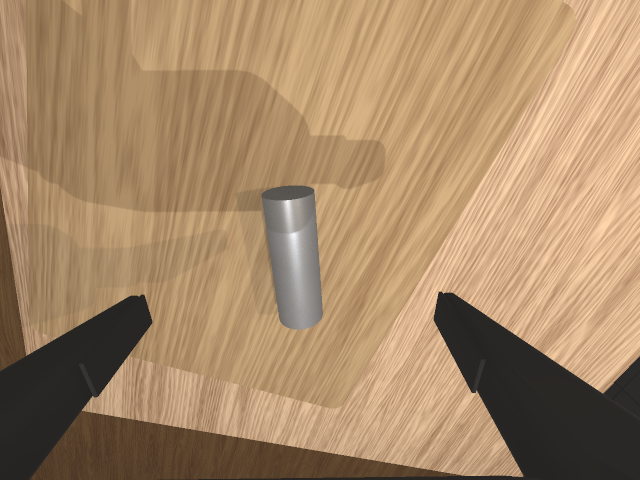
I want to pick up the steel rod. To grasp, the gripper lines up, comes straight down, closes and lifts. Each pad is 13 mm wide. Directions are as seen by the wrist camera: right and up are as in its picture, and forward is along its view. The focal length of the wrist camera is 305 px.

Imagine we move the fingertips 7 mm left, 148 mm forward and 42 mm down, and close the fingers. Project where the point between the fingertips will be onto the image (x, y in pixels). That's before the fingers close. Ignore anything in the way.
(299, 318)

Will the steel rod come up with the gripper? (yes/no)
no

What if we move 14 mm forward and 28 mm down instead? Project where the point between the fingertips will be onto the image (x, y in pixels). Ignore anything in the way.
(295, 366)

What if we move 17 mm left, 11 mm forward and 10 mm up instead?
(253, 276)

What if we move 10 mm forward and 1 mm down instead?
(294, 303)

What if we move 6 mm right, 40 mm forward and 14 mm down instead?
(312, 317)
